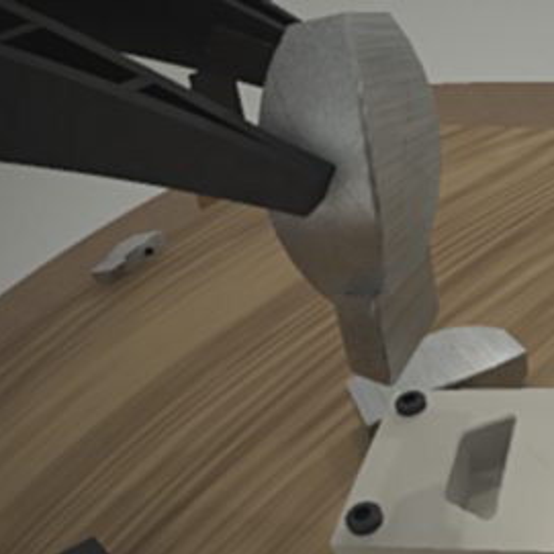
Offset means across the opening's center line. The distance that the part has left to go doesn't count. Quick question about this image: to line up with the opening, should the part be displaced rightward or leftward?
It should be displaced rightward.
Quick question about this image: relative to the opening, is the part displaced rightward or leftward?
It's displaced leftward.
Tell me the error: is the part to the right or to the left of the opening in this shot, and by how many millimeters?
To the left, 10 millimeters
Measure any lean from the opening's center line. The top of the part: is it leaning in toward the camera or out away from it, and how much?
Out away from the camera, 5 degrees
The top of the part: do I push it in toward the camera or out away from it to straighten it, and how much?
In toward the camera, 5 degrees
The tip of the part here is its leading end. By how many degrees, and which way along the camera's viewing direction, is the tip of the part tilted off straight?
5° toward the camera
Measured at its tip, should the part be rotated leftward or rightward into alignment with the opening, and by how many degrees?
Rightward, 3°
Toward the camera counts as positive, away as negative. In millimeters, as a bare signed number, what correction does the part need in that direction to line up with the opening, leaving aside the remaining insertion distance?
4
